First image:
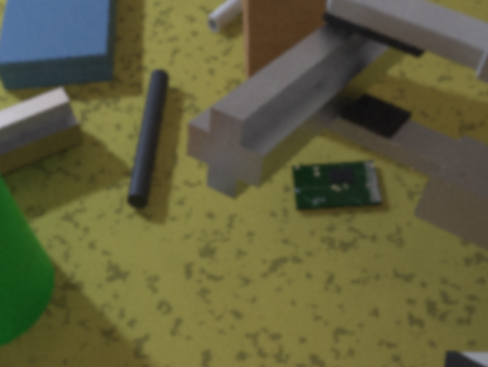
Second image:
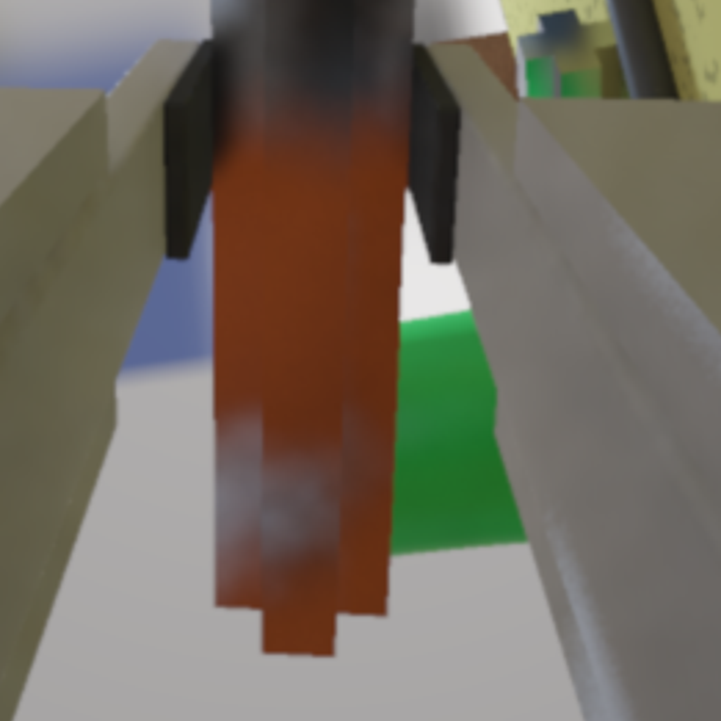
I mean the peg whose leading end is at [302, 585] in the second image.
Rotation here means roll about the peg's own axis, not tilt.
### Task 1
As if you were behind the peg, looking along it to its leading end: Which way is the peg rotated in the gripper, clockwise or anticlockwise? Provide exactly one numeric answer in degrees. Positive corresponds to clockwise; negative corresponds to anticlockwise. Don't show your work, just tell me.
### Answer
2

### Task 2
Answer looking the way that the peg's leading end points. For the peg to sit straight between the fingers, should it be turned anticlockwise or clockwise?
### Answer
anticlockwise

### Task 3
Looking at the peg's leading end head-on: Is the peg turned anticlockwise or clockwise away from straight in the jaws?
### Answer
anticlockwise

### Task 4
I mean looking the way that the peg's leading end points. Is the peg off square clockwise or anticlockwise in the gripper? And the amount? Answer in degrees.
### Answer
clockwise, 2 degrees
